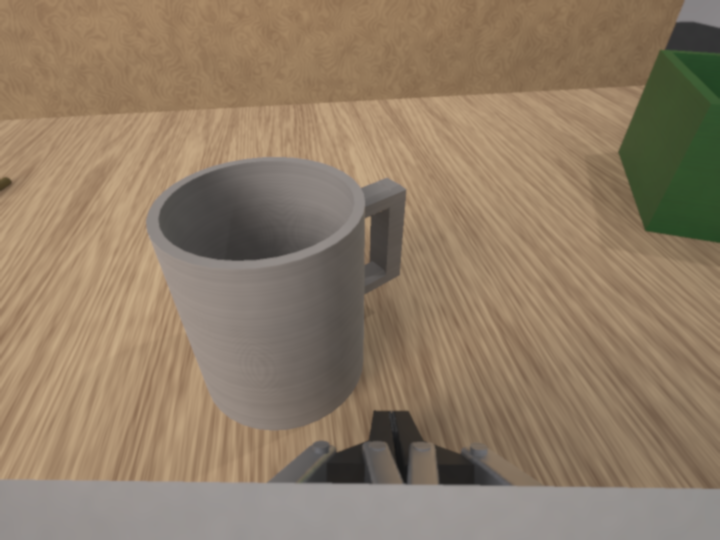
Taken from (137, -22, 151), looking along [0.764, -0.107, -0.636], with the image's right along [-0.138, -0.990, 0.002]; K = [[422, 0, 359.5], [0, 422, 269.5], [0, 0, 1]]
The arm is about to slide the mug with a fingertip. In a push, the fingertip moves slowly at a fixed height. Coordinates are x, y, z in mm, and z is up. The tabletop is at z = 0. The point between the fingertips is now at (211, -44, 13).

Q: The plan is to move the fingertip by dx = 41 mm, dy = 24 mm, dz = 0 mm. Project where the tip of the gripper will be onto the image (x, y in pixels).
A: (313, 354)

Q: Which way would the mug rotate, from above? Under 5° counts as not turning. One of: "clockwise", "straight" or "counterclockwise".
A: straight

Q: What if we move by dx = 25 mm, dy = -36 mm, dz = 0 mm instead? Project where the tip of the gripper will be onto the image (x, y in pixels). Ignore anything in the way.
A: (467, 367)

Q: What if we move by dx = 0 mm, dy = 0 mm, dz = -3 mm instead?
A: (390, 442)
